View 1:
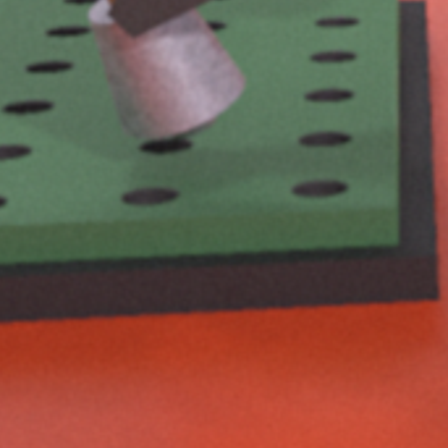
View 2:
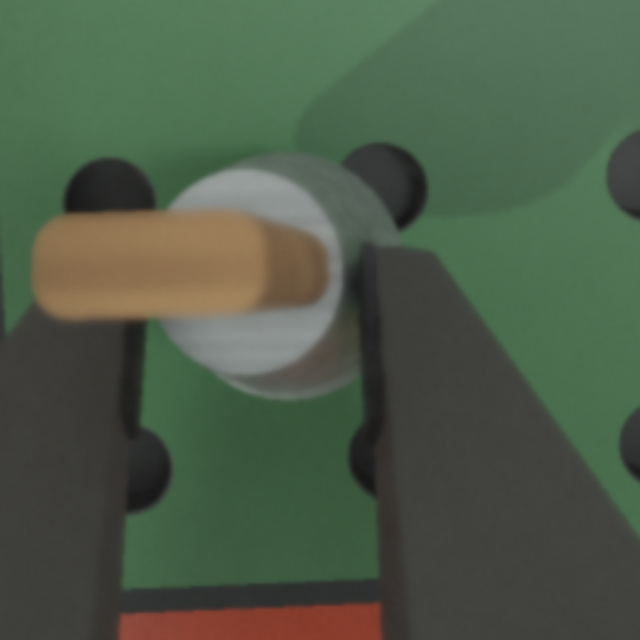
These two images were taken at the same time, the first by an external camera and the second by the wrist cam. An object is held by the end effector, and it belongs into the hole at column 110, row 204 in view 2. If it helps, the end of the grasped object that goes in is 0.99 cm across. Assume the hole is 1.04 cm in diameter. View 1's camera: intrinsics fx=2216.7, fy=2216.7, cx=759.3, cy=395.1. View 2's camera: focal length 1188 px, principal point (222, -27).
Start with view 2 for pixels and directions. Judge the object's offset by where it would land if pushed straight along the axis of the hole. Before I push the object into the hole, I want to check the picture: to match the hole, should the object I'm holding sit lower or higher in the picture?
higher
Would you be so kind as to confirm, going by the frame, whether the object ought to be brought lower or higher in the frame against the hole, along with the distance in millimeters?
Higher, 5.9 mm
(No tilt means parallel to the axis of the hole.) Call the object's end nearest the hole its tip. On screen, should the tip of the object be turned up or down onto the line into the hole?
up
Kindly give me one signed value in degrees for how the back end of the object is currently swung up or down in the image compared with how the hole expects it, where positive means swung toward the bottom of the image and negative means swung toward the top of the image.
-16.5°
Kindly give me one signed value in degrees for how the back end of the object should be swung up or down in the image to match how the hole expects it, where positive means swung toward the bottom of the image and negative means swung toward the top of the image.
+16.5°
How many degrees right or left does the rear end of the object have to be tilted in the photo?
10.5° right.
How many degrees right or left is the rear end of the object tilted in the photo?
10.5° left.
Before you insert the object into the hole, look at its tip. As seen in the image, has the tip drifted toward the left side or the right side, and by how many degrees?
The right side, 10.5 degrees
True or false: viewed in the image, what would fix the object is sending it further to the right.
False
